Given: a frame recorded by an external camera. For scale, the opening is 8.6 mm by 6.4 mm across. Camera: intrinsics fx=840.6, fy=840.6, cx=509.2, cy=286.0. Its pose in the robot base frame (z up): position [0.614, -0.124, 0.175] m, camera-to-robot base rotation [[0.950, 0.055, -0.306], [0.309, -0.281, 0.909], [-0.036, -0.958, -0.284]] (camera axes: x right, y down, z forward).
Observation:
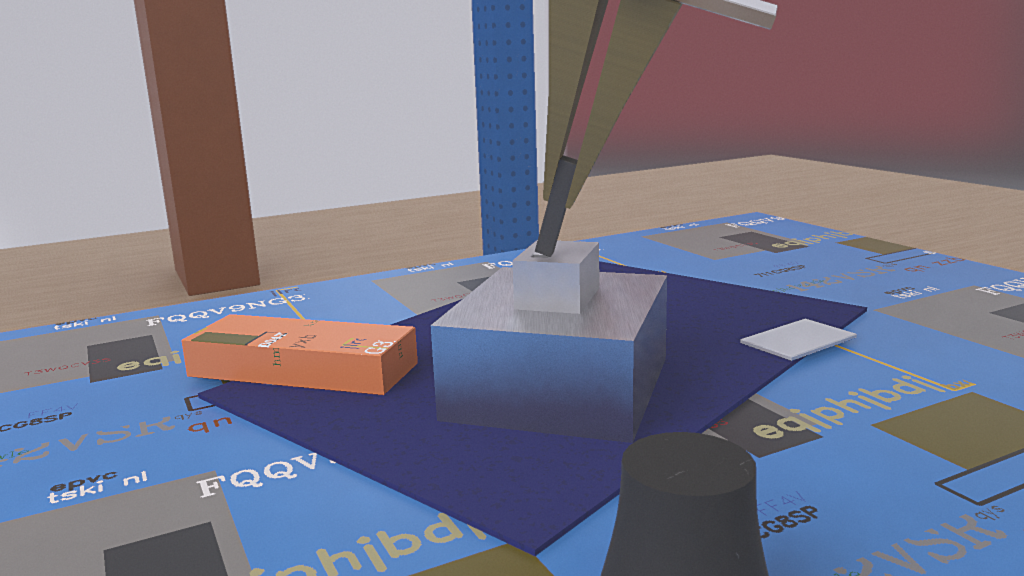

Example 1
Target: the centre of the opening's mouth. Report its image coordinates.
(540, 255)
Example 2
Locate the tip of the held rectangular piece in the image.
(544, 252)
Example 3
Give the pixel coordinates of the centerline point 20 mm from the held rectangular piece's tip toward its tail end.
(554, 216)
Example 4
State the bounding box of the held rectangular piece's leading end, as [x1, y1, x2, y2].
[534, 246, 553, 257]
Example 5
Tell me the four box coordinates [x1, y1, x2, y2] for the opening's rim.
[529, 253, 550, 257]
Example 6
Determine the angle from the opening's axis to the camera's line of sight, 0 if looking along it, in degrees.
76
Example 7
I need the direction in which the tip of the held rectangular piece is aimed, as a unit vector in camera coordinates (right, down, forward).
[-0.22, 0.83, 0.52]
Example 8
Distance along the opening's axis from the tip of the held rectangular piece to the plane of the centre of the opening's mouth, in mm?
1.9 mm
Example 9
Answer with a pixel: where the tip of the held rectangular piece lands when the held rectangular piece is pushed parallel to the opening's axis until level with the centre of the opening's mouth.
(544, 255)
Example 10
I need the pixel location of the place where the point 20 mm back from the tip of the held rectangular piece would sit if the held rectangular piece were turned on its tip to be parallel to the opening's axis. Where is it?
(543, 211)
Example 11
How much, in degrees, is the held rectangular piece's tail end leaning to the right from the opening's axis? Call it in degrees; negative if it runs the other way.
15
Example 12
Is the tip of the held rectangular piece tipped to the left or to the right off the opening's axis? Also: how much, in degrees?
15 degrees left
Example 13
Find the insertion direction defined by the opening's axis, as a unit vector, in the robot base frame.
[0.00, 0.00, -1.00]
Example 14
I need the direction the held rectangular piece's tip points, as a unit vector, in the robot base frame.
[-0.32, 0.17, -0.93]
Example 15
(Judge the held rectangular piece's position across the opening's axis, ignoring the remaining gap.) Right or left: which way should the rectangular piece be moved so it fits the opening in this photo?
left
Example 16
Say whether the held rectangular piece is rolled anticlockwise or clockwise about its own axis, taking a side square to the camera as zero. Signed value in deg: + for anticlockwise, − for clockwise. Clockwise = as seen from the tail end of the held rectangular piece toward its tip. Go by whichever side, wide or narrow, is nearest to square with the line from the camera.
-8
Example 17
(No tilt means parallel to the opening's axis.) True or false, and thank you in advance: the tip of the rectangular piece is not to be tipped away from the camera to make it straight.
True
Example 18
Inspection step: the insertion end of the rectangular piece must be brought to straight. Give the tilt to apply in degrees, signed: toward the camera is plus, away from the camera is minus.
15°
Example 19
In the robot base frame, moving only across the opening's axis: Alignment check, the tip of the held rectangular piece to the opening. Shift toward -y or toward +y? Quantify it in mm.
0.1 mm +y
